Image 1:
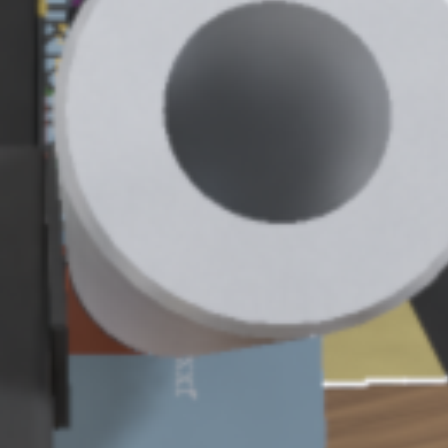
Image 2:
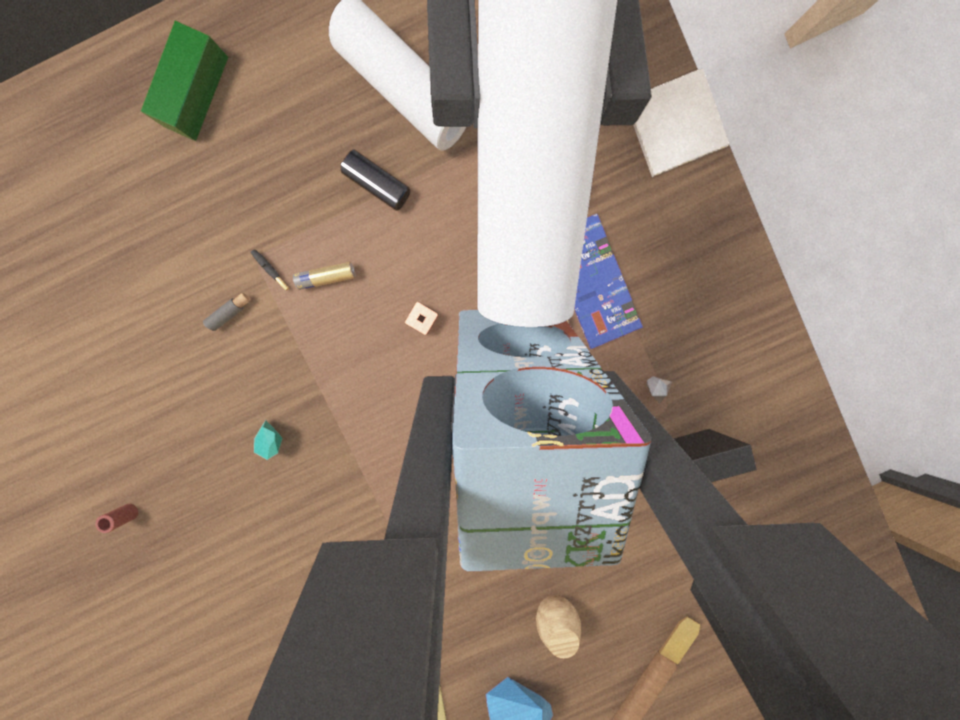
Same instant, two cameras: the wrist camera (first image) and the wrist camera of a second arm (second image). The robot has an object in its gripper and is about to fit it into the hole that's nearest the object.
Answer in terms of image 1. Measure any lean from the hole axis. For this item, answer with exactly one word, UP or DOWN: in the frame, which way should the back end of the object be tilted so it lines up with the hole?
DOWN
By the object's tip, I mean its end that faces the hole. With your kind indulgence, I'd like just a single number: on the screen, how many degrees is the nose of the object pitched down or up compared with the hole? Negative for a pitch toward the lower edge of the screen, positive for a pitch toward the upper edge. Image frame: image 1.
-2°
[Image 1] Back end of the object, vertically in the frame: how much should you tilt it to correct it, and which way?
2°, down
